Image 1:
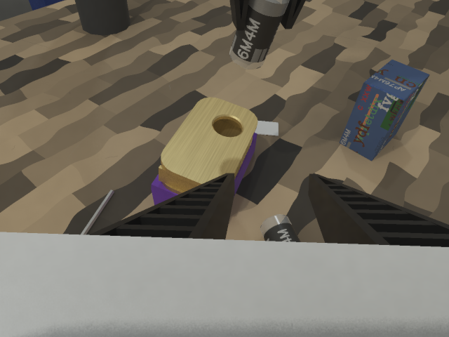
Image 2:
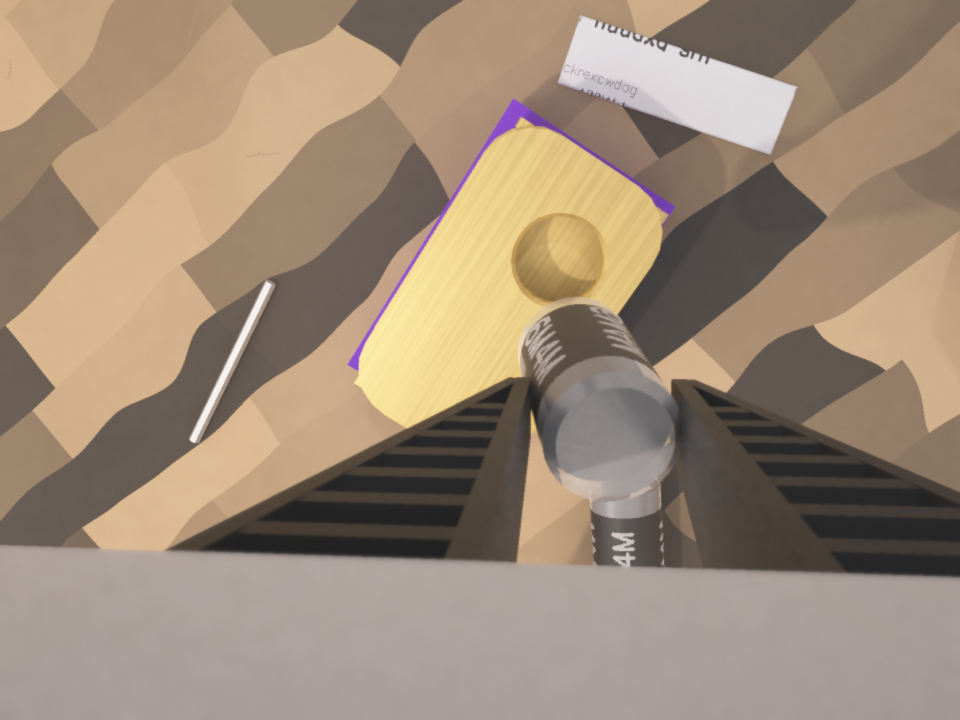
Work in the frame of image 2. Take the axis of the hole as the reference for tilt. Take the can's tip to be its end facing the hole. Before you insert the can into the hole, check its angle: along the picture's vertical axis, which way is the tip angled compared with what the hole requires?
Up
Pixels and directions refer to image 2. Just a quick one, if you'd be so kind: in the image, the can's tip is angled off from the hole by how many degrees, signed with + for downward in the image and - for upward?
-4°
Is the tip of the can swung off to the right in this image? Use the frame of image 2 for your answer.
No.
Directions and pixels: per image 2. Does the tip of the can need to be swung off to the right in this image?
Yes.
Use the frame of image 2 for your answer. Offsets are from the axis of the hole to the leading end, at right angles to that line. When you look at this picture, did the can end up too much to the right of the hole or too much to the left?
left
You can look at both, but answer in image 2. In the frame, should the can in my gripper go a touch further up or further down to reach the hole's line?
up
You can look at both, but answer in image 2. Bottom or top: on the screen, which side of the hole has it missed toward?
bottom
